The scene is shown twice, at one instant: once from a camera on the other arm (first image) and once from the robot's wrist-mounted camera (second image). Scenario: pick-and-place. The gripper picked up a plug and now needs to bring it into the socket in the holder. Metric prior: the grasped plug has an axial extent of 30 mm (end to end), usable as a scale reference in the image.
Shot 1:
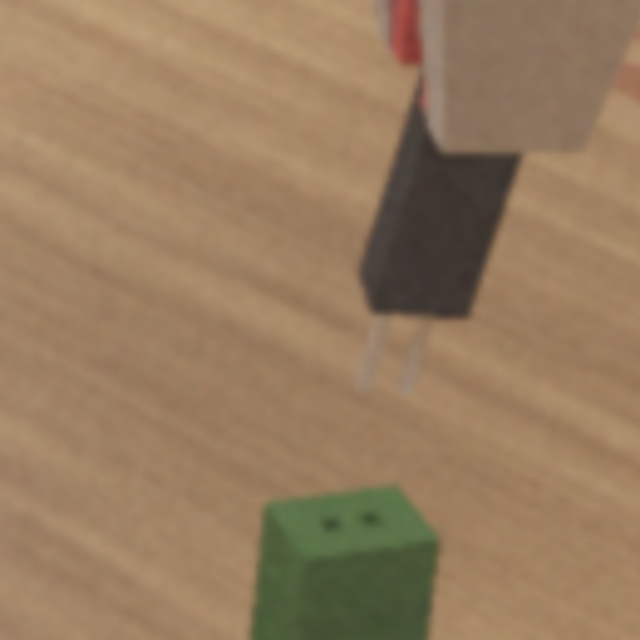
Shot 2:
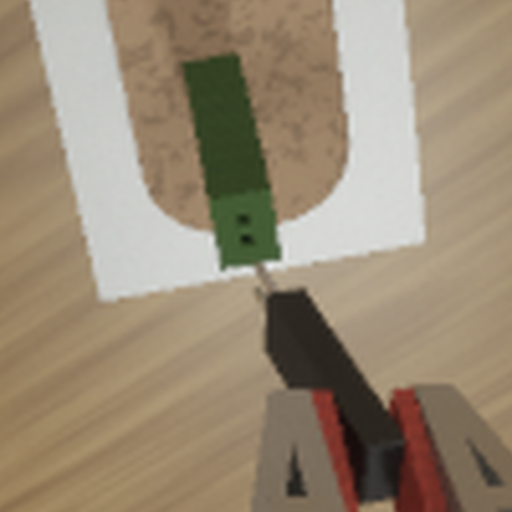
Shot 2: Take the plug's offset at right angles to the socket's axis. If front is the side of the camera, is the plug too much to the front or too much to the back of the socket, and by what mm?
Too much to the front, 1 mm.
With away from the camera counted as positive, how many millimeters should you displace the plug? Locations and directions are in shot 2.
1 mm
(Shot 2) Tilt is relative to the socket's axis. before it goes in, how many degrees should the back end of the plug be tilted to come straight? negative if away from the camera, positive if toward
-3.0°
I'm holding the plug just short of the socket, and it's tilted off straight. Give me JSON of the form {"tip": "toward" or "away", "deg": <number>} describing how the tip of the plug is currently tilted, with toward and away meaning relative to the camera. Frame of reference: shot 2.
{"tip": "away", "deg": 3.0}
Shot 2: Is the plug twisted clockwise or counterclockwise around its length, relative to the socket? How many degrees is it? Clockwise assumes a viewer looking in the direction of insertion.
Unclear from this view: somewhere between 27.0° clockwise and 3.0° counterclockwise. I'd look again from closer, or from another side.
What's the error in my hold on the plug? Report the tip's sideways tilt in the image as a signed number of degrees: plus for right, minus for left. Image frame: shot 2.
-12.8°
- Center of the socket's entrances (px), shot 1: (352, 520)
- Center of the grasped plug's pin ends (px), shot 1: (382, 388)
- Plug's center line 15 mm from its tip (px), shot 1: (447, 188)
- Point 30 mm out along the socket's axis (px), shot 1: (405, 58)
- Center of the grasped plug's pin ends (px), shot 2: (257, 278)
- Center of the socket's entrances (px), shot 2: (245, 230)
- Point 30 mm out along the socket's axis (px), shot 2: (289, 444)
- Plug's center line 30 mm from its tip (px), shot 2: (383, 473)
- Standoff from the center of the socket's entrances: 9 mm
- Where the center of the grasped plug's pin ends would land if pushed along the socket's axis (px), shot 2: (245, 222)
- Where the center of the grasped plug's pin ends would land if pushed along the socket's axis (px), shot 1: (367, 519)
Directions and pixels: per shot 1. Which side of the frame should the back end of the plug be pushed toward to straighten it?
Left
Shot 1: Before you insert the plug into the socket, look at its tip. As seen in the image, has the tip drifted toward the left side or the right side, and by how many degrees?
The left side, 8.9 degrees
